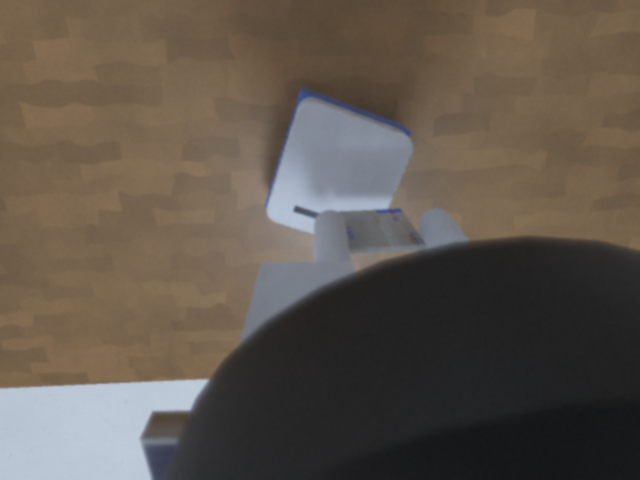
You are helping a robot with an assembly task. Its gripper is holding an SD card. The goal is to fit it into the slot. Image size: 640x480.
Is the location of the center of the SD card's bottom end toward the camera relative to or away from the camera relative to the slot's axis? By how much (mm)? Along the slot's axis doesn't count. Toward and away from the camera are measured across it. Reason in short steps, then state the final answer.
Leading end at [369, 212], slot at [323, 217]
Gap along the axis ≈ 8.5 mm
Pushed straight in, it lands at [366, 204]
Its miss has a component of 1.9 px toward the camera
Scale that way ≈ 2.3 px/mm
Offset = 1.9 / 2.3 = 0.8 mm
Answer: toward, 0.8 mm
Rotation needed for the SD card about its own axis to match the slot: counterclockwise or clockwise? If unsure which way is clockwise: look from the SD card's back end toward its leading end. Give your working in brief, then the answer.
Across its leading end, its midline runs from [338, 213] to [400, 210]
Matched to the slot, that would run from [340, 203] to [397, 220]
So it's rolled about 21° counterclockwise
Answer: clockwise
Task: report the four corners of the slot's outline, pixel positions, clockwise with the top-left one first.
[295, 205], [352, 223], [350, 229], [292, 211]
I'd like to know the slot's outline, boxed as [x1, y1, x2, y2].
[292, 205, 352, 229]
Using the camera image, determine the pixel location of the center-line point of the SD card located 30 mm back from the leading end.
[387, 246]
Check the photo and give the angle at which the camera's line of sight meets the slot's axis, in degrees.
22 deg
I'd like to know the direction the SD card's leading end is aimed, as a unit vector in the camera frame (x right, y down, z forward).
[-0.10, -0.44, 0.89]
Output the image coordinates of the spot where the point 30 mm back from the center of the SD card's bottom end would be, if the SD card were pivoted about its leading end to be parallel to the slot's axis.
[383, 246]
